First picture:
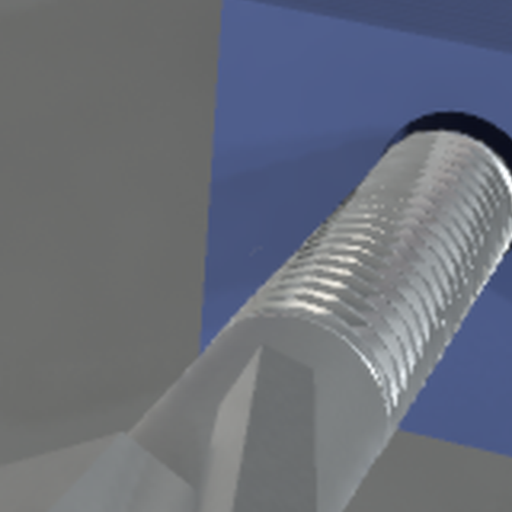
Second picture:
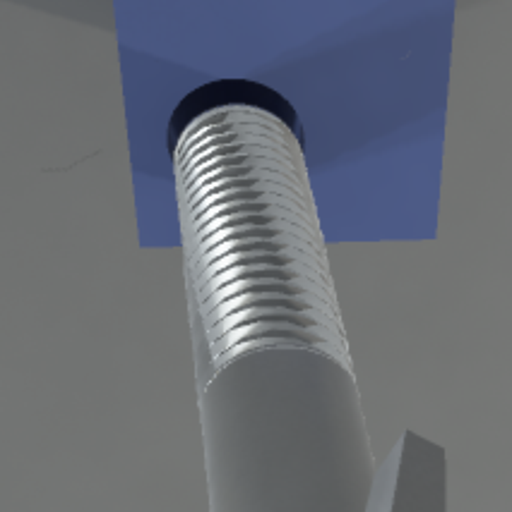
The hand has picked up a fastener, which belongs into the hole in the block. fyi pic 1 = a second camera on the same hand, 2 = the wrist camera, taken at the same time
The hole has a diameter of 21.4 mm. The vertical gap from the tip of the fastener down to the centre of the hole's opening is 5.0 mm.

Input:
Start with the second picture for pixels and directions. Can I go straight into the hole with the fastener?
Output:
Yes. It's lined up and straight, so slide it straight in.
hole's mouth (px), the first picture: [454, 191]
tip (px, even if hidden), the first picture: [446, 202]
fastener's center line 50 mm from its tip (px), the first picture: [324, 361]
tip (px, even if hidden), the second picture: [238, 159]
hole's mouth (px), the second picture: [236, 141]
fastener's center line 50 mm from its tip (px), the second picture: [272, 356]
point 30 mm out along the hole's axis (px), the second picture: [254, 247]
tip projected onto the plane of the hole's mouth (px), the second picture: [236, 143]
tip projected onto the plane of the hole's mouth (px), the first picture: [456, 189]
